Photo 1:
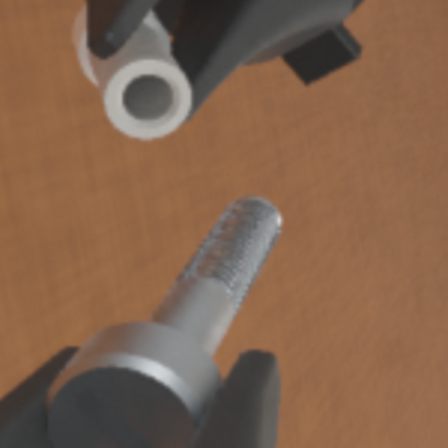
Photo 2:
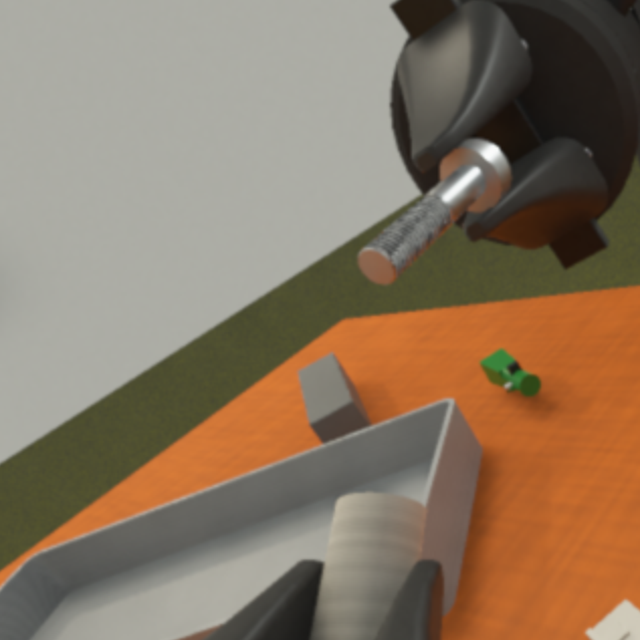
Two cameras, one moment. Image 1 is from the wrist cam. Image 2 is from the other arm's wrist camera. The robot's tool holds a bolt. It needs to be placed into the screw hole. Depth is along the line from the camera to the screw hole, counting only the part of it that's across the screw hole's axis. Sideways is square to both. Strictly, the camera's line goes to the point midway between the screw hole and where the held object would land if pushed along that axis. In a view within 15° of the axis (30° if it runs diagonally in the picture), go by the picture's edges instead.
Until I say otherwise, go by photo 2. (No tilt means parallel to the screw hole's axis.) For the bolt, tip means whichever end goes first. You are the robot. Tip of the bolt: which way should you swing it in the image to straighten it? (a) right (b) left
a
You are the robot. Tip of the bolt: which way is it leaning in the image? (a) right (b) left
b
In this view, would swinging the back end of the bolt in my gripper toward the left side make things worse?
No
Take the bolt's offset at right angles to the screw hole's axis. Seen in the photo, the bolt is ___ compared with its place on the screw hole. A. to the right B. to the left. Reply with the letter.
B
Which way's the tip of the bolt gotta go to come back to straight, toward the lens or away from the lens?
Away
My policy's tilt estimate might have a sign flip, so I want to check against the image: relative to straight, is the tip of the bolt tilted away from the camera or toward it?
The tip is tilted toward the camera.
